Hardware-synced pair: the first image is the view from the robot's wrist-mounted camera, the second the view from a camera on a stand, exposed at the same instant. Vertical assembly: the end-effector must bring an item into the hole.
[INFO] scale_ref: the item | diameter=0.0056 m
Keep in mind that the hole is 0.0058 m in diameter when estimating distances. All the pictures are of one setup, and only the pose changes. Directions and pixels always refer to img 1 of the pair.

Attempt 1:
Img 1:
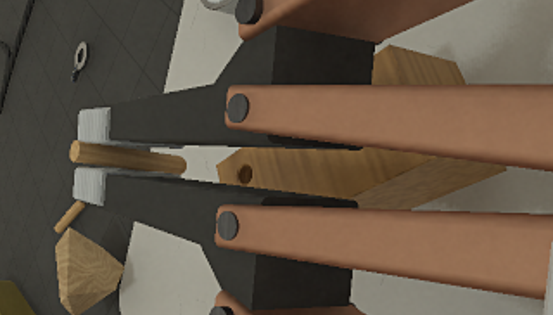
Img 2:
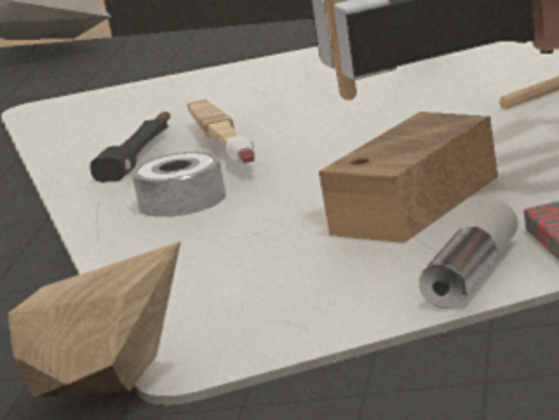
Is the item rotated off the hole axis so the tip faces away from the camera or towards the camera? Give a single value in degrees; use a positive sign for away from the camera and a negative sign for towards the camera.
0
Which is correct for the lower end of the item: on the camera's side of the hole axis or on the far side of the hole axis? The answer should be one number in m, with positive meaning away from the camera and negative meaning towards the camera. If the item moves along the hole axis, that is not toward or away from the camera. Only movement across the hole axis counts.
0.000
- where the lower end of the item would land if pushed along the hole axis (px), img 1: (244, 174)
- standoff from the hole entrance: 0.021 m

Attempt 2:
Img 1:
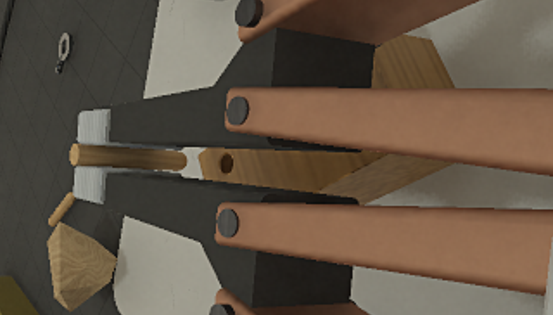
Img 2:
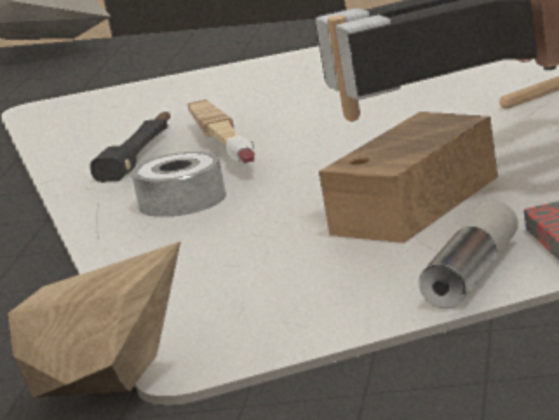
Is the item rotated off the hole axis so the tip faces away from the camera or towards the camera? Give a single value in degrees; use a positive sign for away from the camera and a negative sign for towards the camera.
0
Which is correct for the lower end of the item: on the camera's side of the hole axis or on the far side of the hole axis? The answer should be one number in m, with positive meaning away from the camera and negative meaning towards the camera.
0.000
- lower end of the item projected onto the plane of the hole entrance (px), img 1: (225, 164)
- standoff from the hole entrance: 0.014 m

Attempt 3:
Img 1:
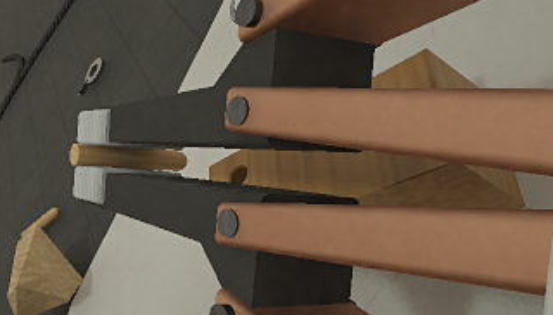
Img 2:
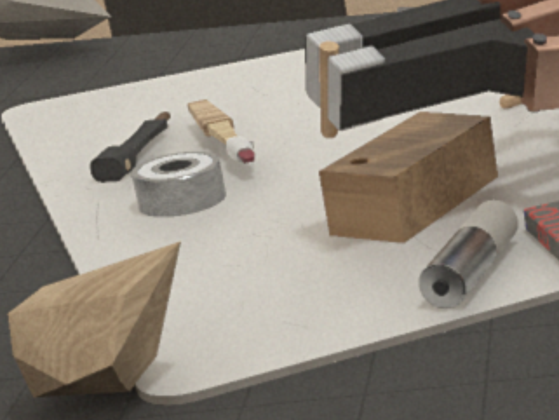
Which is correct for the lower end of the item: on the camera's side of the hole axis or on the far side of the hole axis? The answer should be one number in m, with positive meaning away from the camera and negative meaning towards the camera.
0.009
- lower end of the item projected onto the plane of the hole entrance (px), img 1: (214, 176)
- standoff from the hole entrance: 0.011 m
